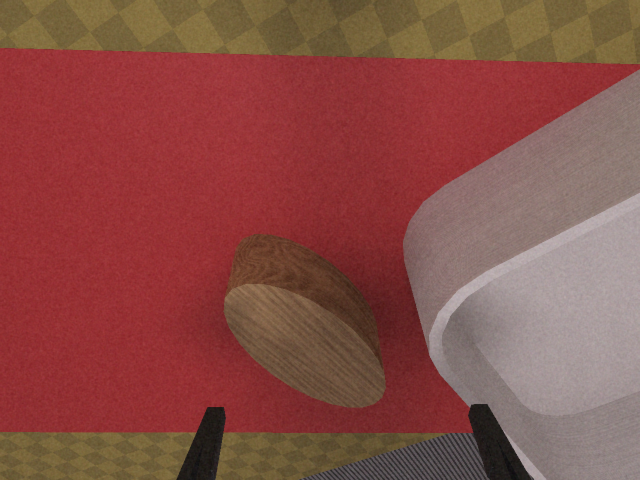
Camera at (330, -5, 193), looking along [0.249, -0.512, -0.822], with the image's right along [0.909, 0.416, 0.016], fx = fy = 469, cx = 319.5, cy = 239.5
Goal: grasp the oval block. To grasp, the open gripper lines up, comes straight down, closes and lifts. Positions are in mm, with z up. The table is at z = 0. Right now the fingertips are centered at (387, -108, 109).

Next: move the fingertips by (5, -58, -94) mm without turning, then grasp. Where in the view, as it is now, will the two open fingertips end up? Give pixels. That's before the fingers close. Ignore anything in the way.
(226, 320) and (363, 319)

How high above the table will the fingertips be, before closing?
16 mm

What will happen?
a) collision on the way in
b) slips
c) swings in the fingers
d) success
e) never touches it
a
